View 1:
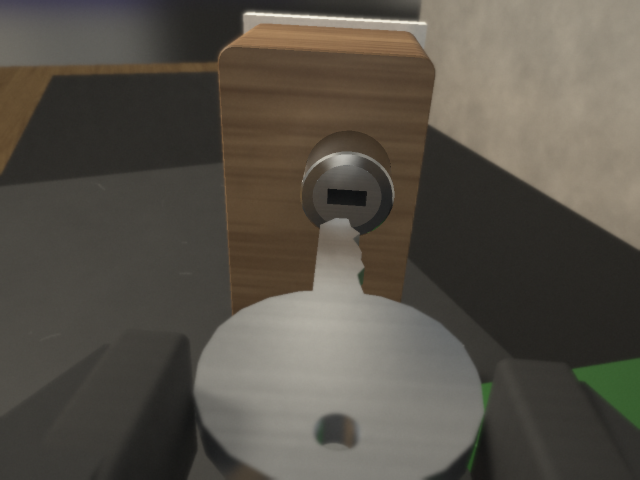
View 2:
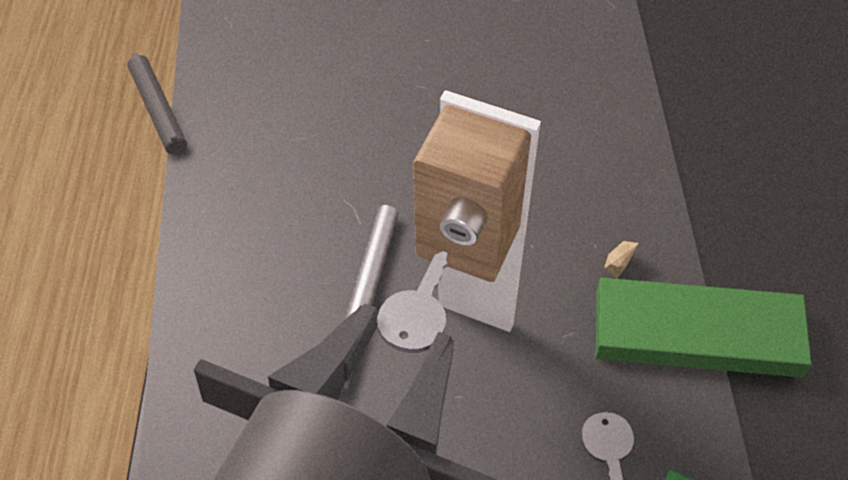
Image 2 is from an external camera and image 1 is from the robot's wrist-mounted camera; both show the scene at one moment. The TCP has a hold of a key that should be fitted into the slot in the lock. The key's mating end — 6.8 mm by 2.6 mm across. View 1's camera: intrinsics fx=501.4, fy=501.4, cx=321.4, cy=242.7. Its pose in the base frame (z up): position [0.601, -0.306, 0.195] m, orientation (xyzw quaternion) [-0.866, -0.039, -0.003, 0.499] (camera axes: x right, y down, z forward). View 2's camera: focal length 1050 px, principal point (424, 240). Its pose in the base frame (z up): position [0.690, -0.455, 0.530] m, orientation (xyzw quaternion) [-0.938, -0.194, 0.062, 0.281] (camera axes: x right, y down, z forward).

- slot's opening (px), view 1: (346, 197)
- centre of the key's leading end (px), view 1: (341, 225)
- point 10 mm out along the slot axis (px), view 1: (345, 222)
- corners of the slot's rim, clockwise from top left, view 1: (327, 188), (367, 191), (365, 206), (326, 203)
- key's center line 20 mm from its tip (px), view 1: (339, 291)
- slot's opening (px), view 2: (457, 232)
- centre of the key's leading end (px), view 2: (445, 254)
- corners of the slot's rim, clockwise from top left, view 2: (450, 227), (465, 233), (465, 237), (450, 231)
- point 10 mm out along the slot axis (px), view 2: (448, 250)
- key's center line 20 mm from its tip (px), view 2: (427, 290)
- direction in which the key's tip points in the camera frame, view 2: [0.38, -0.74, 0.55]
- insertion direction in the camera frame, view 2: [0.40, -0.77, 0.50]
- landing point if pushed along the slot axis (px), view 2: (456, 231)
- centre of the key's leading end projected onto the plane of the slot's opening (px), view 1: (343, 193)

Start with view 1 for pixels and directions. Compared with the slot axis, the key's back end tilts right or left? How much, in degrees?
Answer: 1° right

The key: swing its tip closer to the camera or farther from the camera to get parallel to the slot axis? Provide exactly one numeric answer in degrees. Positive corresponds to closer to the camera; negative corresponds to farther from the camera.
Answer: 3

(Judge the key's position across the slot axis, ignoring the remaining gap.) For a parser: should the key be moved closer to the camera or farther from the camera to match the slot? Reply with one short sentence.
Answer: It should be moved farther from the camera.

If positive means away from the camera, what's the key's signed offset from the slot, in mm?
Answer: -0.7 mm

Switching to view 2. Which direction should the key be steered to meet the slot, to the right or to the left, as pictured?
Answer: It should be steered to the right.
